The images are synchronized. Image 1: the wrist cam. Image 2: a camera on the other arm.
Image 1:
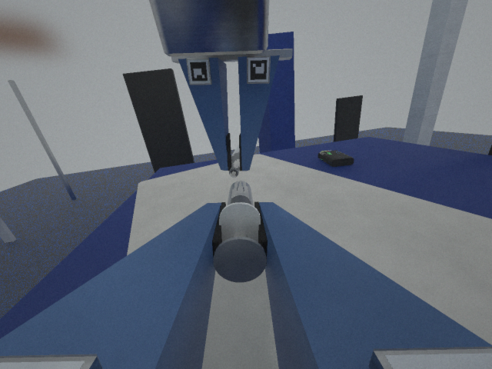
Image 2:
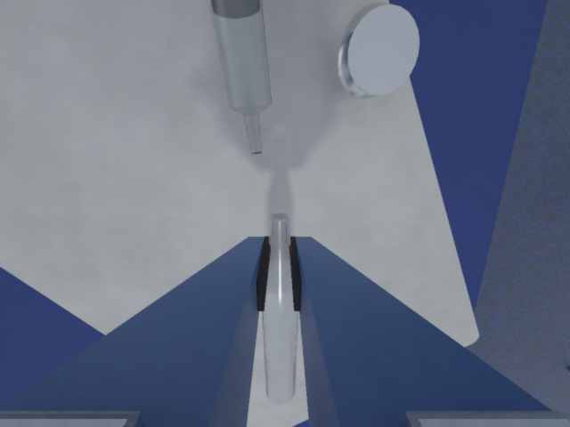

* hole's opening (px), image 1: [233, 173]
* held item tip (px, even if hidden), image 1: [240, 184]
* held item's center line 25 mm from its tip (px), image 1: [240, 195]
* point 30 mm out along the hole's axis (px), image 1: [229, 184]
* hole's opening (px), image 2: [279, 216]
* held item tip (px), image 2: [256, 152]
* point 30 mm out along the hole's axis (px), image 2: [279, 147]
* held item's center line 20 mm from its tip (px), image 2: [248, 96]
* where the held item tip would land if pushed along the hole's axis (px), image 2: [259, 215]
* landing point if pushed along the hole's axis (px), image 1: [243, 173]

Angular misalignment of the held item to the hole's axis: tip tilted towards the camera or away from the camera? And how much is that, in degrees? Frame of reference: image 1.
4° away

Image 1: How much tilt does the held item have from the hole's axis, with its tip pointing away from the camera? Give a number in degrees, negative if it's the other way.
4

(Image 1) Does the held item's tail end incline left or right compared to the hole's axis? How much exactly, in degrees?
4° right

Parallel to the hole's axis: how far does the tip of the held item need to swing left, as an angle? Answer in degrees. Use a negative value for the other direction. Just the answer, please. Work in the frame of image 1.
-4

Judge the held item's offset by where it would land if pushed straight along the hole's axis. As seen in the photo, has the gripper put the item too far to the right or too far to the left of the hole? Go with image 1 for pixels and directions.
It has put it too far to the right.
